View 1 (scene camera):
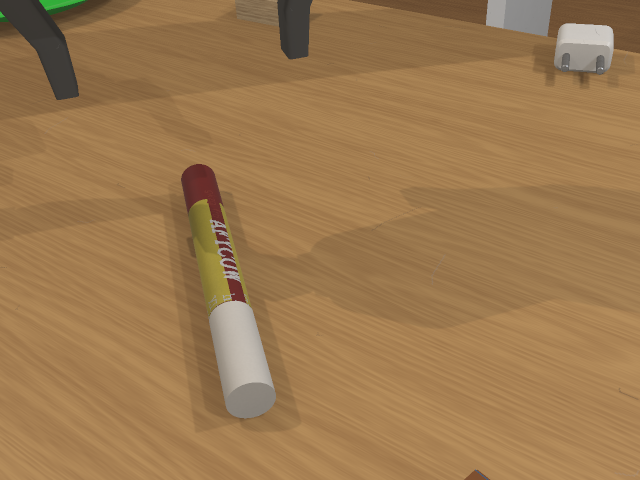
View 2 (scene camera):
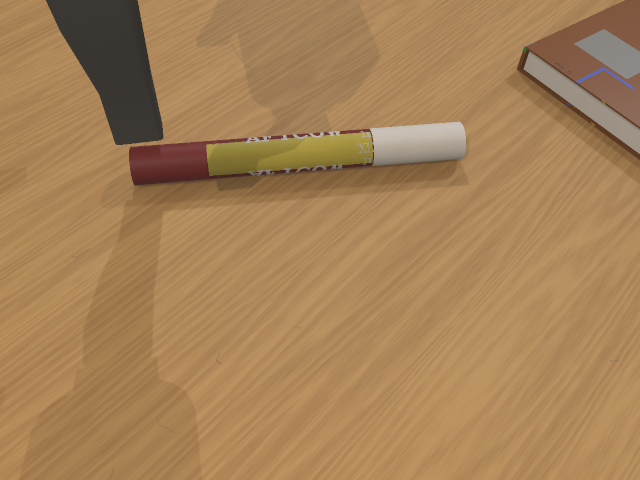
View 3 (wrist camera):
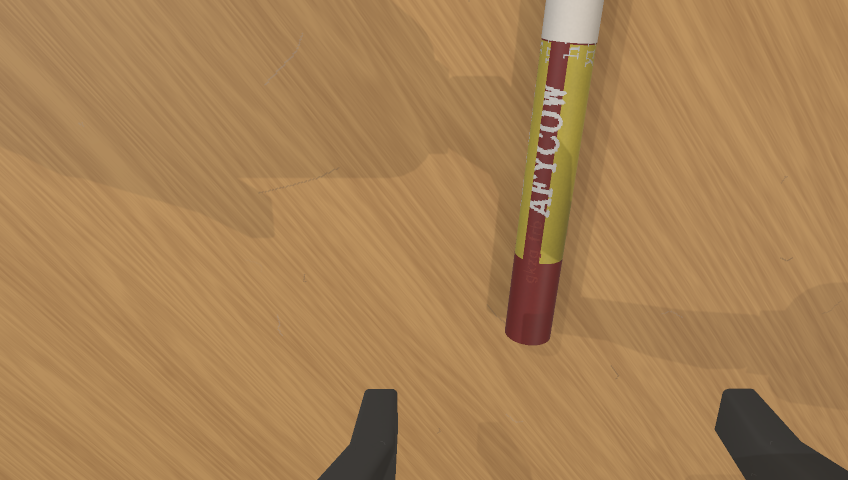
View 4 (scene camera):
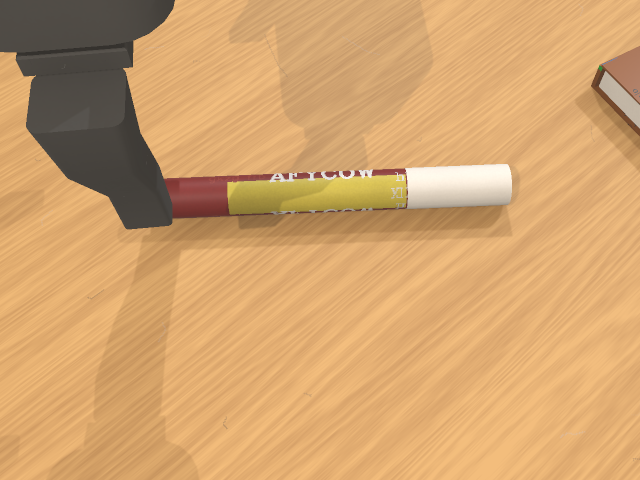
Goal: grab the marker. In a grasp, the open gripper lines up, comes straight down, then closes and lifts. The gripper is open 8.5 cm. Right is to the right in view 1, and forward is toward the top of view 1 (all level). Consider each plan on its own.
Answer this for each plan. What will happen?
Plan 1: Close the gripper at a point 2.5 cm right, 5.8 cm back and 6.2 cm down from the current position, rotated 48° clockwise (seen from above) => It's held firmly, and lifts cleanly.
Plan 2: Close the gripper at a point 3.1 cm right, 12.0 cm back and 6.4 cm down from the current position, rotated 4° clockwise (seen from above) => It's held firmly, and lifts cleanly.
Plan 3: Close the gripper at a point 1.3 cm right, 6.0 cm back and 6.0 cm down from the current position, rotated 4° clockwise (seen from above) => It's held firmly, and lifts cleanly.
